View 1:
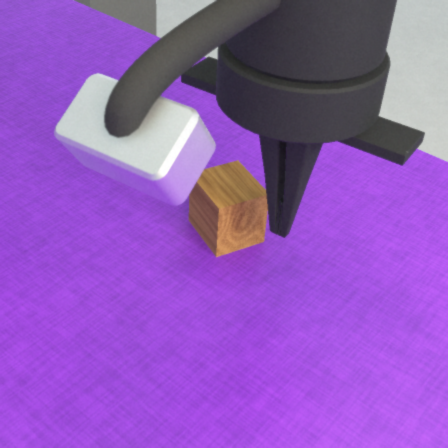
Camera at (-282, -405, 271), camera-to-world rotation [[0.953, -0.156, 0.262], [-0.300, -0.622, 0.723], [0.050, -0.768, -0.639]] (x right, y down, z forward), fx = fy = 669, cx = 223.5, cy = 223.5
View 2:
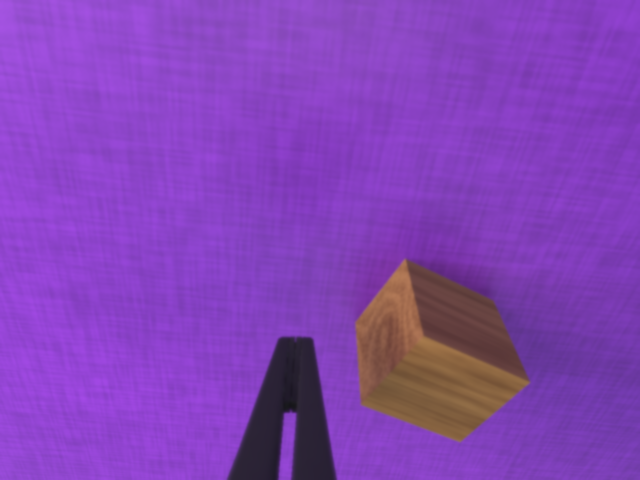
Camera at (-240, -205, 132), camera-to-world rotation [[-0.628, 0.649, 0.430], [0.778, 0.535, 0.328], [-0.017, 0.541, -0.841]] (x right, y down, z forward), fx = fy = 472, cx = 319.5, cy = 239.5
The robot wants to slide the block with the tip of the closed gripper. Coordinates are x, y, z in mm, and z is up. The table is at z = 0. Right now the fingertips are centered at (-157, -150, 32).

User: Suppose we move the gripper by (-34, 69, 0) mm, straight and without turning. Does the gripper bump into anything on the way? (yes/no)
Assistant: yes

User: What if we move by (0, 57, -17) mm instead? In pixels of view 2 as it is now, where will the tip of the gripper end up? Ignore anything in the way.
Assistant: (425, 381)

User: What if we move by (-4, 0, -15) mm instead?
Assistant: (305, 300)
